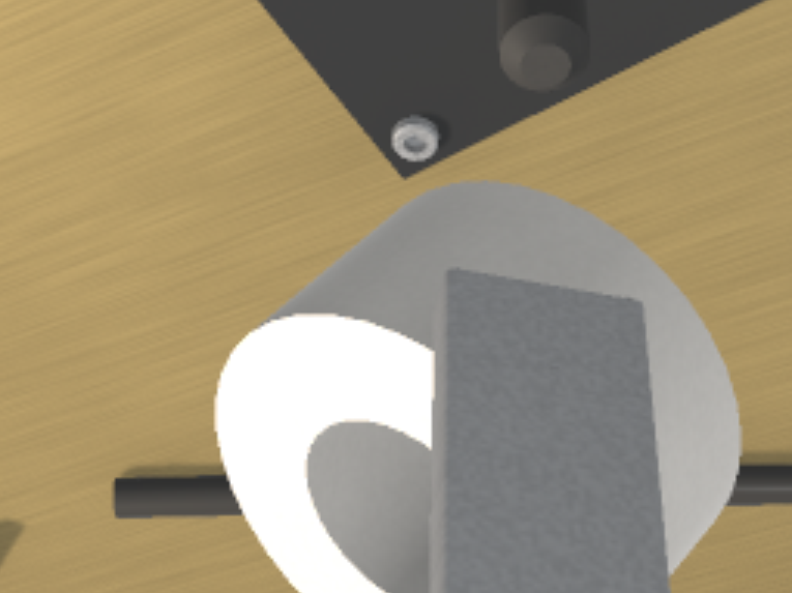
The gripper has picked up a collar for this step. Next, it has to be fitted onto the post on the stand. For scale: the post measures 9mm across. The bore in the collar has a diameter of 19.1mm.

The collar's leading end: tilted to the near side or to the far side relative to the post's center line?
far side

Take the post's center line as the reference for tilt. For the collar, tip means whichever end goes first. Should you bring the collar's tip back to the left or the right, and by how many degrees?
The left, 33°

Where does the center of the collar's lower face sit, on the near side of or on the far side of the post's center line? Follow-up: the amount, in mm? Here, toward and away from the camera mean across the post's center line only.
4 mm to the far side

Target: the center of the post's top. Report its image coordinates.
[545, 66]

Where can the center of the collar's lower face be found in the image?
[544, 379]

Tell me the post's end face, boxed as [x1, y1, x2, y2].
[520, 44, 570, 86]

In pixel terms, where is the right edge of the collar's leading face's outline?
[742, 446]

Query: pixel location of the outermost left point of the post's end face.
[520, 67]

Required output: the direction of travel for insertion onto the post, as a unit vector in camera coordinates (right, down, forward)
[0.00, -0.78, 0.62]

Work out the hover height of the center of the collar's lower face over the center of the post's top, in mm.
39

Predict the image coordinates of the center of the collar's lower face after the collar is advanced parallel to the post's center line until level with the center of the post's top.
[532, 97]

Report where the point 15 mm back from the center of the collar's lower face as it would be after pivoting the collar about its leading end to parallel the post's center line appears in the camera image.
[550, 514]
